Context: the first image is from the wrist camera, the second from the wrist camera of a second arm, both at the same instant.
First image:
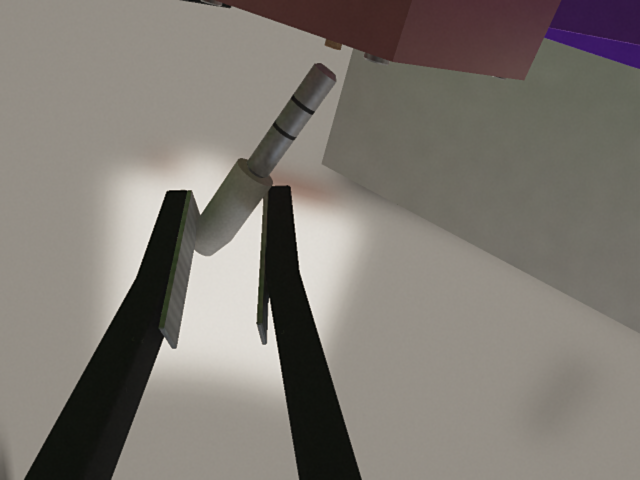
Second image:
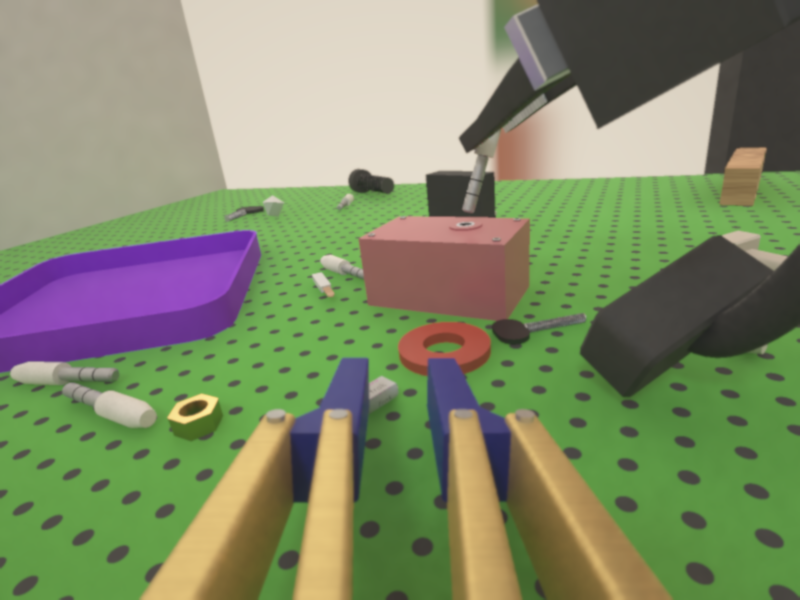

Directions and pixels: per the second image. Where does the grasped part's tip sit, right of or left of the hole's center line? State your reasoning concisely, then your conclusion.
Tip at (467, 212), hole at (465, 224)
Gap along the axis ≈ 6.8 mm
Pushed straight in, it lands at (468, 224)
Its miss has a component of 2.9 px right
Scale that way ≈ 1.86 px/mm
Offset = 2.9 / 1.86 = 1.6 mm
So: Right
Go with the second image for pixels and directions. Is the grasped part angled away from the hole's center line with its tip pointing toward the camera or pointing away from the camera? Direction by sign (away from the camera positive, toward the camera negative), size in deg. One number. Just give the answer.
-12
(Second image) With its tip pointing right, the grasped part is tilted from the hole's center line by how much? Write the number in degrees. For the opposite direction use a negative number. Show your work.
Tip at (467, 212)
30 mm back along its center line: (483, 155)
If it were straight, that would be at (464, 154)
The difference has a component of 18.8 px right
At about 1.96 px/mm, that's 18.8 / 1.96 = 9.6 mm
Its tail end leans asin(9.6 / 30) = 19° that way, so its tip points left
So: -19
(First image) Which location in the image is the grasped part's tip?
(328, 69)
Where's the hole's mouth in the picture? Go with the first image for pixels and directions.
(339, 37)
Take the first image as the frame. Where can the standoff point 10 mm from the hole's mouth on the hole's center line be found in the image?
(327, 83)
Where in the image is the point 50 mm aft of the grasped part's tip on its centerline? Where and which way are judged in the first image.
(215, 229)
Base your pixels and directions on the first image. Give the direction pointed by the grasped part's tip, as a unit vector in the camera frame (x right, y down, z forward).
[0.60, -0.71, -0.38]
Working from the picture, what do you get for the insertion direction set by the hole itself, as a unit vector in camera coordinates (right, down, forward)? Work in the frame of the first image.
[0.25, -0.85, -0.47]
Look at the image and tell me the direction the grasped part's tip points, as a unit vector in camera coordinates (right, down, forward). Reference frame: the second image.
[-0.24, 0.94, 0.23]
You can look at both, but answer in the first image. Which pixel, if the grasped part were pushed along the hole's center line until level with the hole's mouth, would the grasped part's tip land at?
(336, 37)
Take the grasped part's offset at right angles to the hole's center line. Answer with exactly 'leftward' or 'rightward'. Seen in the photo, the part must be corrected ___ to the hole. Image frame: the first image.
rightward
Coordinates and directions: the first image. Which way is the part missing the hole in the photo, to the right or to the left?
It's missing it to the left.
